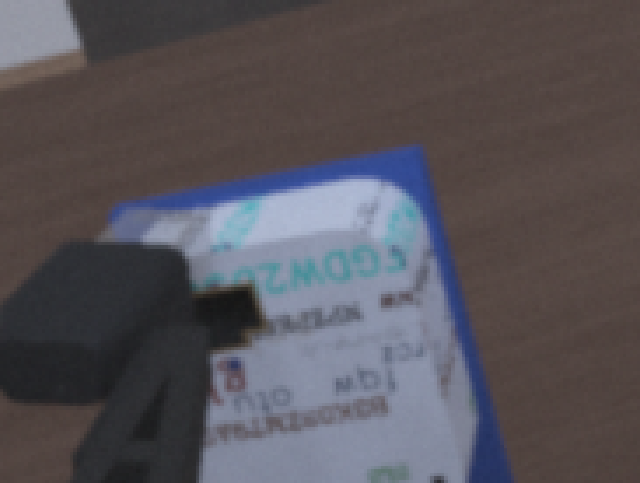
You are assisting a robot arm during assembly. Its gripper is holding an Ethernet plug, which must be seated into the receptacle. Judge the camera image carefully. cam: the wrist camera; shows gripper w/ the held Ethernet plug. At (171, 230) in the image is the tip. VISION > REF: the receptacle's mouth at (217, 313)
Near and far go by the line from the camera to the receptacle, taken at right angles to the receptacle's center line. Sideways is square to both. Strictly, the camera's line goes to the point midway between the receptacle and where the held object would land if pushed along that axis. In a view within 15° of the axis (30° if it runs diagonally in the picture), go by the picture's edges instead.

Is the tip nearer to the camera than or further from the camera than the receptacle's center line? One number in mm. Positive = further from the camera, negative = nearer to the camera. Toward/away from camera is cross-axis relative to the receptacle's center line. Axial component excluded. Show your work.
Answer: Tip at (171, 230), receptacle at (217, 313)
Gap along the axis ≈ 5.4 mm
Pushed straight in, it lands at (183, 214)
Its miss has a component of 68.8 px nearer to the camera
Scale that way ≈ 6.19 px/mm
Offset = 68.8 / 6.19 = 11.1 mm
So: -11.1
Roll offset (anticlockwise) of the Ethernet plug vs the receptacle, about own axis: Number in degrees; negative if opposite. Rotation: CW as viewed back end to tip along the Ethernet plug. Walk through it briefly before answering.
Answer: Across its tip, its midline runs from (130, 229) to (212, 232)
Matched to the receptacle, that would run from (132, 237) to (210, 224)
So it's rolled about 12° clockwise
So: -12
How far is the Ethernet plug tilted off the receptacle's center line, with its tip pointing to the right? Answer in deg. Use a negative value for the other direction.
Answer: 3
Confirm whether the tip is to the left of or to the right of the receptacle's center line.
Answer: Left
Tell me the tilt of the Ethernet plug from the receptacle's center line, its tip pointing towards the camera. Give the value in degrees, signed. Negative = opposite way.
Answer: 3
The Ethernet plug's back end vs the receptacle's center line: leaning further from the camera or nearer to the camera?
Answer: Further
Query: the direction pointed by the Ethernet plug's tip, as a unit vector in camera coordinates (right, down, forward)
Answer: [0.08, -0.33, 0.94]
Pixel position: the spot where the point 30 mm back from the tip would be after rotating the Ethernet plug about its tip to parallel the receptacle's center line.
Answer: (92, 340)
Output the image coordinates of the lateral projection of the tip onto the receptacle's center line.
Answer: (207, 331)
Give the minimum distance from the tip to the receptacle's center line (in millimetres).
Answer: 16.1 mm
